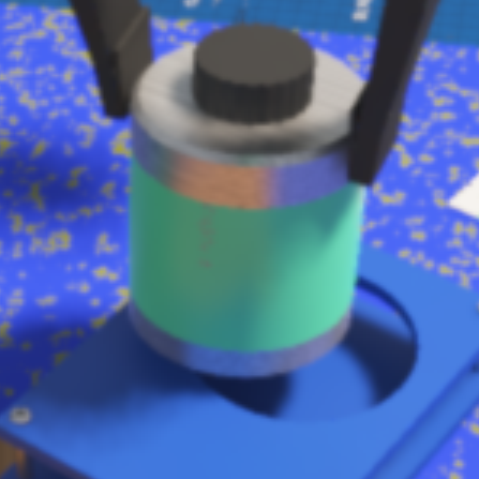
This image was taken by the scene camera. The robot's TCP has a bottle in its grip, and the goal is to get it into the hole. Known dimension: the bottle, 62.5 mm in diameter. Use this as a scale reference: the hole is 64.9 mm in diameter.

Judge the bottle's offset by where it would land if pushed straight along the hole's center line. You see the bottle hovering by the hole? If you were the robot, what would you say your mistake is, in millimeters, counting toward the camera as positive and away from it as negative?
-6.9 mm
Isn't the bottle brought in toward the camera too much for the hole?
No
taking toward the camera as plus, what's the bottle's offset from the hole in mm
-6.9 mm
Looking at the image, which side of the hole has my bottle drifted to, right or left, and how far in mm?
Left, 17.9 mm
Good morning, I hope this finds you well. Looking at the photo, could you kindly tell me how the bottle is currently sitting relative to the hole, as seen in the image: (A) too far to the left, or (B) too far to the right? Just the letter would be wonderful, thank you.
A
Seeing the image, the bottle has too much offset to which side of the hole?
The left
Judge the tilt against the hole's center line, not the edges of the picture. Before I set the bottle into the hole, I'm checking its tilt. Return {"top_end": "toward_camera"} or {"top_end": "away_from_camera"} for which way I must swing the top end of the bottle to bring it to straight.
{"top_end": "toward_camera"}
